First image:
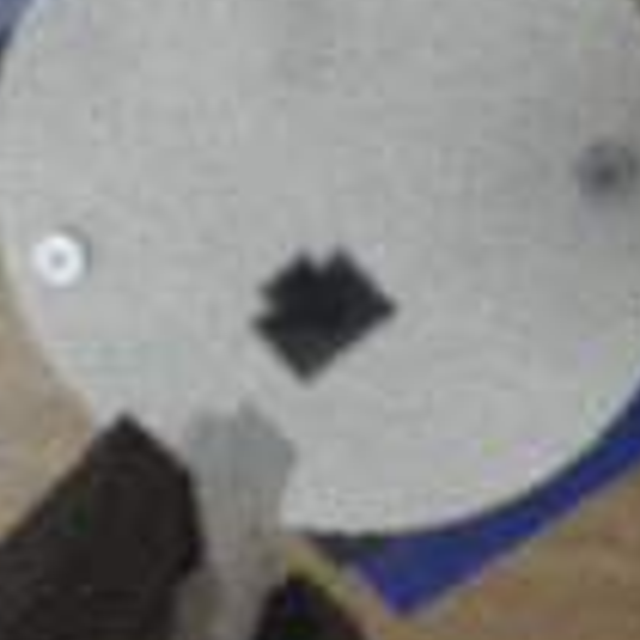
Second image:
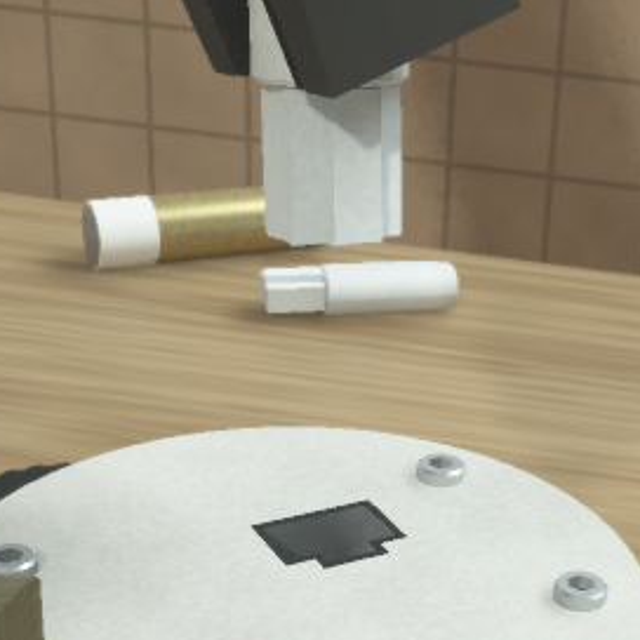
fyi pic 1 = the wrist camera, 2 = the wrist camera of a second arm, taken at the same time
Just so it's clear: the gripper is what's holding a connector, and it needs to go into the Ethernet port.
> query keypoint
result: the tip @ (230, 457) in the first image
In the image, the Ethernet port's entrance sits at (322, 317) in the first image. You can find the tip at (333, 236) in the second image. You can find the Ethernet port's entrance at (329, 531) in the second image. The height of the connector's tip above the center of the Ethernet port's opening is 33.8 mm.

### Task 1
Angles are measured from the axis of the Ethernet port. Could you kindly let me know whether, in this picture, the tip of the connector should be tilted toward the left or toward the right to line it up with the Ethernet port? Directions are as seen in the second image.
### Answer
The tip should be tilted toward the left.
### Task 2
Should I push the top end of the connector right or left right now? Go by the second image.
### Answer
Right
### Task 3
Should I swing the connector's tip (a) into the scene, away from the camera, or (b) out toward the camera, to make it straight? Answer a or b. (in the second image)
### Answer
a
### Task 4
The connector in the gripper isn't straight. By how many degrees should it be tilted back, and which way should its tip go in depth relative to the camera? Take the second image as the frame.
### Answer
8.8°, tip away from the camera
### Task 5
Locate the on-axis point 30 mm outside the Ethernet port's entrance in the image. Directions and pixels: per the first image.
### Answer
(241, 440)
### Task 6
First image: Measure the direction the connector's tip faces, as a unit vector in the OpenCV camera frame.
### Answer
[0.26, -0.63, 0.74]
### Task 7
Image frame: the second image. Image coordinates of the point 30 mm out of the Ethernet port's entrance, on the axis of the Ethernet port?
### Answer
(334, 271)
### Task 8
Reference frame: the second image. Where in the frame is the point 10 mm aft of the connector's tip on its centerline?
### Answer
(331, 134)
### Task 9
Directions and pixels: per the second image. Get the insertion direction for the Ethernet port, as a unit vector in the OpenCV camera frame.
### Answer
[-0.08, 0.89, 0.45]
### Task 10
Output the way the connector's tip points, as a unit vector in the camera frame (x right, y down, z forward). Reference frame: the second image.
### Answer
[-0.03, 0.95, 0.31]
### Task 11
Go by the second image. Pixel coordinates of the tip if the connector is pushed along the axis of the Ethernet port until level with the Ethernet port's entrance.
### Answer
(328, 531)
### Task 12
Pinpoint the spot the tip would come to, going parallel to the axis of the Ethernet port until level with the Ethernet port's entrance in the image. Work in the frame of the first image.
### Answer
(323, 316)
